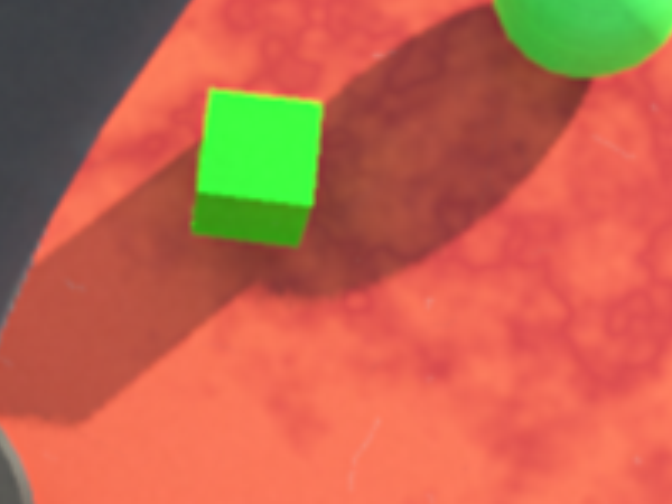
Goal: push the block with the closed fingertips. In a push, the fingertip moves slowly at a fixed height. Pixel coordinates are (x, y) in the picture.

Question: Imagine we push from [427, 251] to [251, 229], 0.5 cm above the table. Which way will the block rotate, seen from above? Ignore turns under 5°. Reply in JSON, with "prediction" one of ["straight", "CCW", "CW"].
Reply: {"prediction": "CW"}

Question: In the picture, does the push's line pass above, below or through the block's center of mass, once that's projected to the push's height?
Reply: Below it

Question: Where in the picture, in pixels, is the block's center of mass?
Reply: [255, 169]
